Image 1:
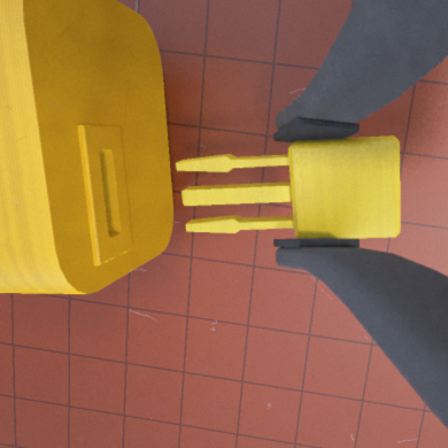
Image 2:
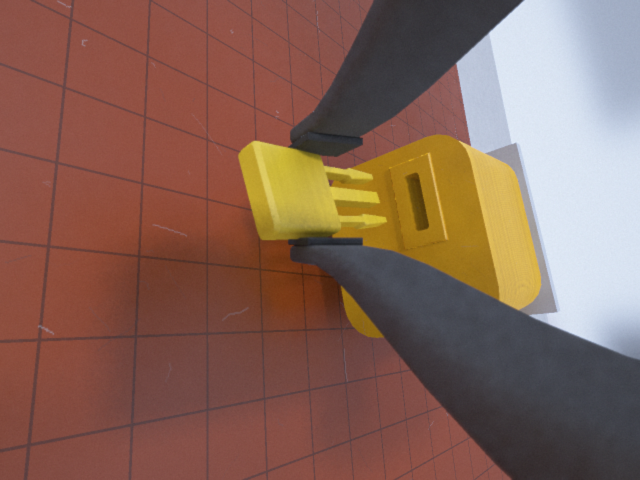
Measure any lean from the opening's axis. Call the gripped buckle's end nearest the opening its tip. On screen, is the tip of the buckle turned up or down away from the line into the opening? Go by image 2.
up
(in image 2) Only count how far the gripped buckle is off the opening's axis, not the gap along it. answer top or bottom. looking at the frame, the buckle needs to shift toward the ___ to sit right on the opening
top
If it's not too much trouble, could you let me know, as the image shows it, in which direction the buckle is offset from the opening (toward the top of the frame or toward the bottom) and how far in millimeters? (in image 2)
Toward the bottom of the frame, 1.5 mm
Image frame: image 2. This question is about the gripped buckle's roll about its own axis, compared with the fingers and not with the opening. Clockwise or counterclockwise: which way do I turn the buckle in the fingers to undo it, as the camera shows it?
clockwise
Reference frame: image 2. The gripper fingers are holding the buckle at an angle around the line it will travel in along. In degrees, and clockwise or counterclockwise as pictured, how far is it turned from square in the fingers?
19 degrees, counterclockwise
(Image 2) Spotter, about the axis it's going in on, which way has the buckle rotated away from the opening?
Counterclockwise
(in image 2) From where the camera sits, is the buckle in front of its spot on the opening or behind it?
behind
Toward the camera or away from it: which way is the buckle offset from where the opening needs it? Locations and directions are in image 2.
Away
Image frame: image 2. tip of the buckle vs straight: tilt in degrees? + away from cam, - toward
+2°
